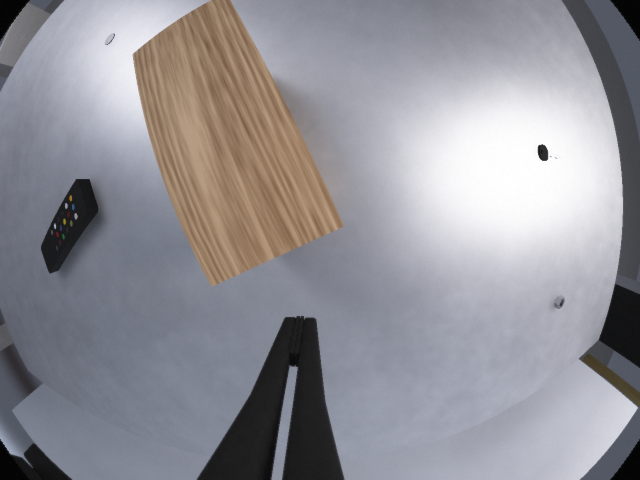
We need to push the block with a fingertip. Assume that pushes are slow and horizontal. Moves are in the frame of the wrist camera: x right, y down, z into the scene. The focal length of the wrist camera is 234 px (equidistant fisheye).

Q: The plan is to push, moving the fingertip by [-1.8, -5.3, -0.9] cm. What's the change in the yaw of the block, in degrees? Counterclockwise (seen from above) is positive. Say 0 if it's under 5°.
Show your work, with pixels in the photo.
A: The push goes from [300, 322] to [257, 212].
In the photo, it goes mostly up.
The center of mass is at [241, 135]. Projected to the push's height, it's at [222, 121].
The push's line passes through the center of mass.
Pushing up, through the center of mass, slides it with almost no turn.
Answer: 0
